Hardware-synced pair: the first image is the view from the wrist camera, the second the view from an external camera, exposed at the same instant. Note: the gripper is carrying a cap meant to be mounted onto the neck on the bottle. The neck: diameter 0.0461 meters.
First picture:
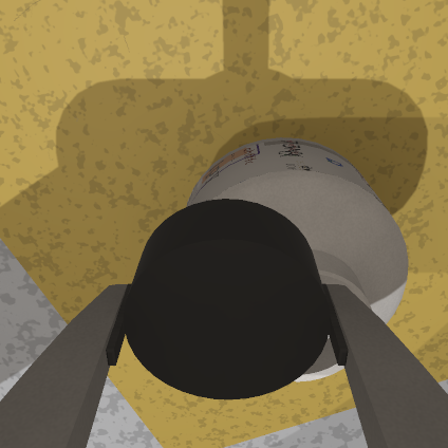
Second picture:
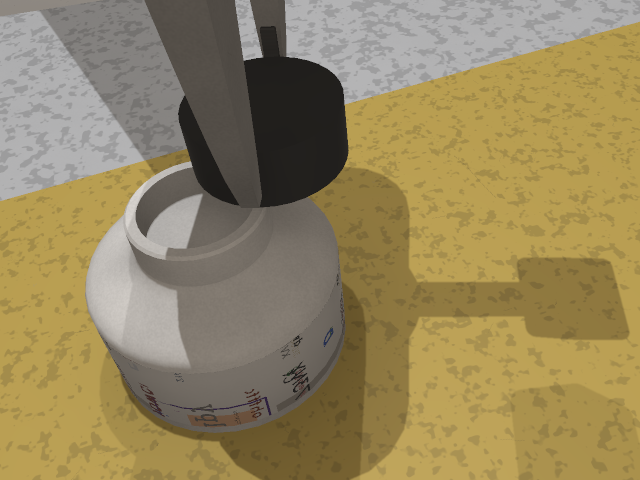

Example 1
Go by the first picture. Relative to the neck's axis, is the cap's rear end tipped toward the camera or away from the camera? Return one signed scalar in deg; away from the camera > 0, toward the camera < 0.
1
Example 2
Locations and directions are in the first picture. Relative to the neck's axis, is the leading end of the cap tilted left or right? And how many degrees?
right, 1°
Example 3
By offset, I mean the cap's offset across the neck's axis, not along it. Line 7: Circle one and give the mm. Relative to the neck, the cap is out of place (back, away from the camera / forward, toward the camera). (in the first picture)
Forward, toward the camera, 24 mm
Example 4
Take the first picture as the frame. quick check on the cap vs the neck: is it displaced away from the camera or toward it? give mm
toward the camera, 24 mm
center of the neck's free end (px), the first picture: (301, 331)
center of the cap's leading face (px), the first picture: (227, 277)
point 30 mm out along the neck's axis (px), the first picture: (319, 413)
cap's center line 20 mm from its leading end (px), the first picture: (226, 323)
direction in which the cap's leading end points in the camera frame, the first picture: [0.01, -0.43, 0.90]
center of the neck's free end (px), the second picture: (195, 204)
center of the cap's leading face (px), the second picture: (271, 154)
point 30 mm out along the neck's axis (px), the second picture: (171, 128)
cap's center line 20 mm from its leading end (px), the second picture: (261, 104)
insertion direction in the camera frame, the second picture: [0.08, 0.68, 0.73]
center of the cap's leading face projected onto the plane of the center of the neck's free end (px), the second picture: (271, 156)
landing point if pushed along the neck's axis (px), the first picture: (227, 276)
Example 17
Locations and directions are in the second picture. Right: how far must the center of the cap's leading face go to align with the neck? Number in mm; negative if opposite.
-28
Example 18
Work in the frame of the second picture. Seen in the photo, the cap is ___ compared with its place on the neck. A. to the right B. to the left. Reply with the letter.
A
